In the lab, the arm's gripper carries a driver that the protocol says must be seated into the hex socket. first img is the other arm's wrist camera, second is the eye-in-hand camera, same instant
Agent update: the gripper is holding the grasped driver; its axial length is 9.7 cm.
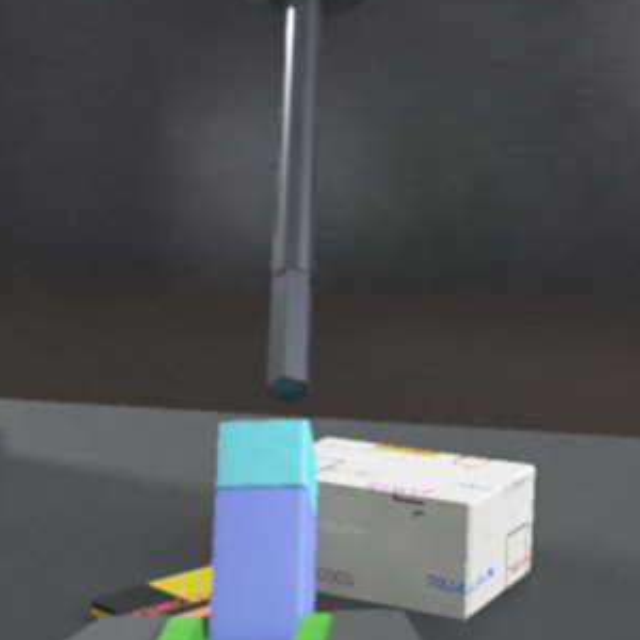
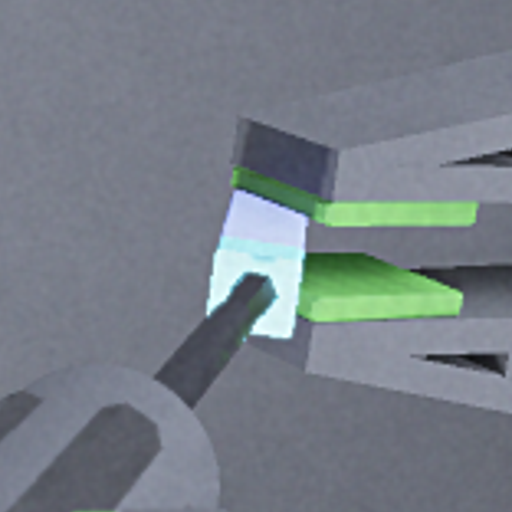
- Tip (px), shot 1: (288, 391)
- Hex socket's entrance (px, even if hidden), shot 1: (269, 442)
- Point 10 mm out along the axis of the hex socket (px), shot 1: (274, 317)
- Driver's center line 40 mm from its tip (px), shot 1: (303, 12)
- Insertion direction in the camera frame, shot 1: [0.00, 0.90, -0.44]
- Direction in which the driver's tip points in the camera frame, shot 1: [0.00, 0.83, -0.56]
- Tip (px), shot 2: (257, 290)
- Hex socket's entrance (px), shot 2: (253, 293)
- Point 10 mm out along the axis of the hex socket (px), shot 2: (247, 326)
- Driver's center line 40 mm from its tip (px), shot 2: (129, 445)
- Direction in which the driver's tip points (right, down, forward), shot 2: [0.24, -0.21, 0.95]
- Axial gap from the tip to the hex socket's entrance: 4 mm
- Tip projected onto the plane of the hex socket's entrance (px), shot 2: (259, 278)
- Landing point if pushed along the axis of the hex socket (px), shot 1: (286, 440)
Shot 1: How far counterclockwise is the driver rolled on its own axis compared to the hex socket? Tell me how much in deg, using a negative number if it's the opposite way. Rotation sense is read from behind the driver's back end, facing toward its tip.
-3.2
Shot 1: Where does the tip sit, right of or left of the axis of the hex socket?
Right
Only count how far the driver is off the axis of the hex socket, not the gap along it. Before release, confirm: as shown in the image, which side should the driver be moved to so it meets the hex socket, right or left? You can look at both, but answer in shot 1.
Left
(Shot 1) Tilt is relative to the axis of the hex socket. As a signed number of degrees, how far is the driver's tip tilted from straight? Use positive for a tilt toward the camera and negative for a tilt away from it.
+7.8°
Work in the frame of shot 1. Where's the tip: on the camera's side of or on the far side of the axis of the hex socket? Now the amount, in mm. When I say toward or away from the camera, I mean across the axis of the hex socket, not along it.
0 mm
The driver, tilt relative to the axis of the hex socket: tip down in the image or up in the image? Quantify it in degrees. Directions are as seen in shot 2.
Down, 0.4°
